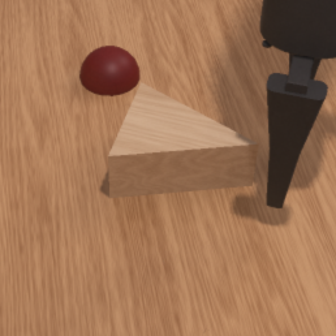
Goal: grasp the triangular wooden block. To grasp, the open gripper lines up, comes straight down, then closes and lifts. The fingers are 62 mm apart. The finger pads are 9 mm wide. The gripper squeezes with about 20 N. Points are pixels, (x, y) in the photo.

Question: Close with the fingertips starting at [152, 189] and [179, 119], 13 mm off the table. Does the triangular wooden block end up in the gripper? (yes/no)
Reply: yes
